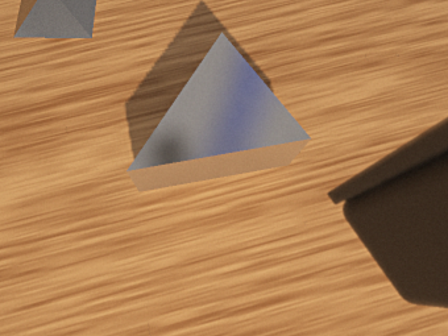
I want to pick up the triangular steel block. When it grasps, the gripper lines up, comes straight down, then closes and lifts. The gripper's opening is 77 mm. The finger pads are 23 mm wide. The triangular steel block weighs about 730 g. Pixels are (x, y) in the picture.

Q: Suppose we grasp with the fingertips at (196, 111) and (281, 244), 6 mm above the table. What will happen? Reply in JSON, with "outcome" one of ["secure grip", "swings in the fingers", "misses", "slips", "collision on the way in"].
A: {"outcome": "collision on the way in"}
